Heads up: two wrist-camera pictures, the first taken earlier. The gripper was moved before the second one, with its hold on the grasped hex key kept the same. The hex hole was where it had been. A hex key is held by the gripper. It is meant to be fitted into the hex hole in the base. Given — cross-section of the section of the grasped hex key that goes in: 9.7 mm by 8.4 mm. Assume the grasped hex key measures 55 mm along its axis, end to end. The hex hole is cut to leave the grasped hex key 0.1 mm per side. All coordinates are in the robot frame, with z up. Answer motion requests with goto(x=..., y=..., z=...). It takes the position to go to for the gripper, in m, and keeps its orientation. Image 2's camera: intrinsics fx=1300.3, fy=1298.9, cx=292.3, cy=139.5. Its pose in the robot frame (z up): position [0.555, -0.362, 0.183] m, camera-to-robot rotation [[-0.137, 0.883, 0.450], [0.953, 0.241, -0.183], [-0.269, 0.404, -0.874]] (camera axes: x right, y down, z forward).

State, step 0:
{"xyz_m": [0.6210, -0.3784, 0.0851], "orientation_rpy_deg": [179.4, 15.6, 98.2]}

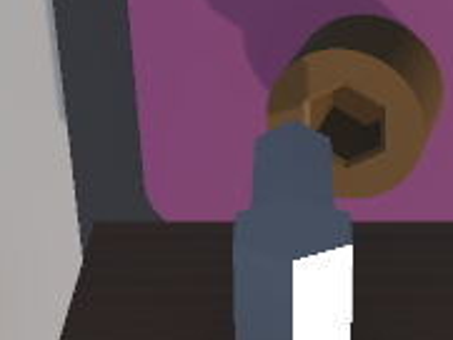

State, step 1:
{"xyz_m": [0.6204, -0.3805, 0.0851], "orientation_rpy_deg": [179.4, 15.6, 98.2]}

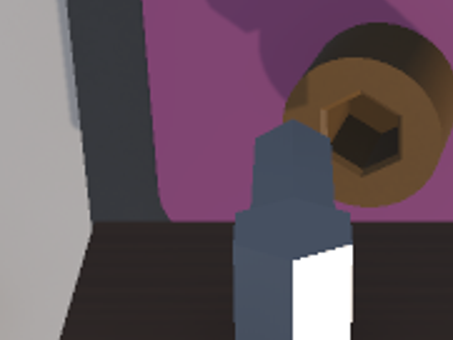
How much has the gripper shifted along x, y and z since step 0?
[-0.0006, -0.0021, 0.0000]

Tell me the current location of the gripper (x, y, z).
[0.6204, -0.3805, 0.0851]

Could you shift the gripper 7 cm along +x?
goto(x=0.6904, y=-0.3805, z=0.0851)
